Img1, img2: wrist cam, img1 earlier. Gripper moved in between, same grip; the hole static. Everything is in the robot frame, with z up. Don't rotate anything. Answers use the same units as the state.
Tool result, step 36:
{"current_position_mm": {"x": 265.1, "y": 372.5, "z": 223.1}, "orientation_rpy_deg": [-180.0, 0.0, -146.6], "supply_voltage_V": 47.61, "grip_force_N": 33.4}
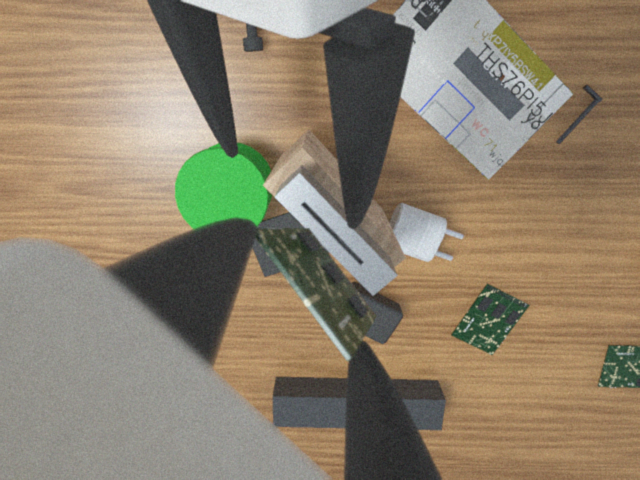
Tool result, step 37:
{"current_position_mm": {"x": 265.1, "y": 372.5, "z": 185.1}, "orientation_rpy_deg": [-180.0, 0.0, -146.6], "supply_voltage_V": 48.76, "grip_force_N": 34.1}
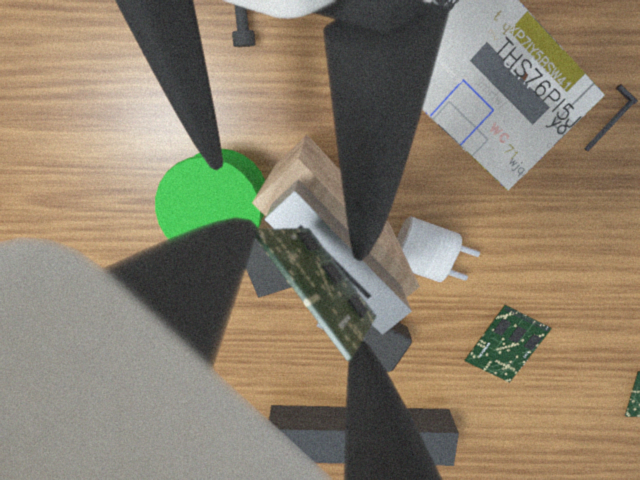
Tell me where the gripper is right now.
{"x": 265.1, "y": 372.5, "z": 185.1}
